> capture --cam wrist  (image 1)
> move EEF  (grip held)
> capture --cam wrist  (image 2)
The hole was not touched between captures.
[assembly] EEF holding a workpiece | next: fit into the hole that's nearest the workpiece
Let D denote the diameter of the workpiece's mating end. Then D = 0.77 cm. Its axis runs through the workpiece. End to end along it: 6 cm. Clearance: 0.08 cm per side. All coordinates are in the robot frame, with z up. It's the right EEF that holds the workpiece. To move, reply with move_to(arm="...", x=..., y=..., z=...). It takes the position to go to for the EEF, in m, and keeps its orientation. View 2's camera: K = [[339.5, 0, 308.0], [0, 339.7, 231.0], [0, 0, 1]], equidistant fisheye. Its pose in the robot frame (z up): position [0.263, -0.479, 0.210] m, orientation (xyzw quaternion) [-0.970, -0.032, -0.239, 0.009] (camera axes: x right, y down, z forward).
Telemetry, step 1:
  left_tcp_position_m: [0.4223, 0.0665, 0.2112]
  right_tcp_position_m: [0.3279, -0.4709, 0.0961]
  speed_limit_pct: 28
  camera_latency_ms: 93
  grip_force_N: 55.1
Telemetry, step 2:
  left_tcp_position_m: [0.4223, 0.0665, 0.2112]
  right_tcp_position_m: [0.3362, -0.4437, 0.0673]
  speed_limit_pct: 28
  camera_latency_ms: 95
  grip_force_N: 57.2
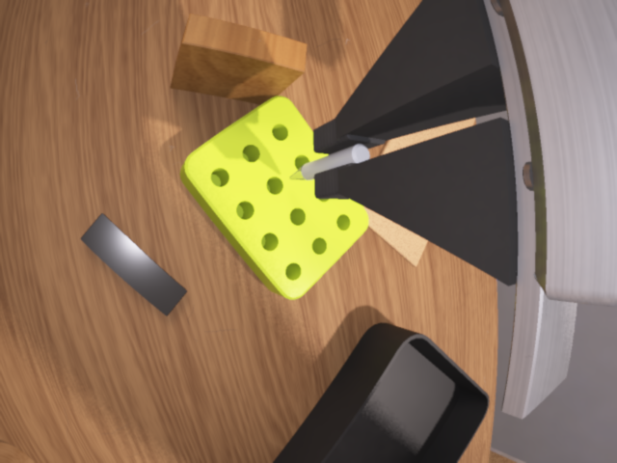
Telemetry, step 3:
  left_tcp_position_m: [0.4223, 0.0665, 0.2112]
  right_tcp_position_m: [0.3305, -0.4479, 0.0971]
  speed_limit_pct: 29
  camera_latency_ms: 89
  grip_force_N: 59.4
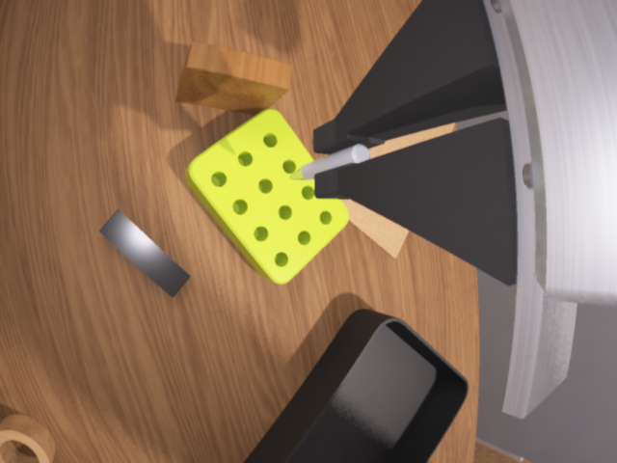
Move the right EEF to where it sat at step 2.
move_to(arm="right", x=0.3362, y=-0.4437, z=0.0673)

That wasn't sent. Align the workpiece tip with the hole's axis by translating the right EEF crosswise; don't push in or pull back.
move_to(arm="right", x=0.3308, y=-0.4473, z=0.0971)
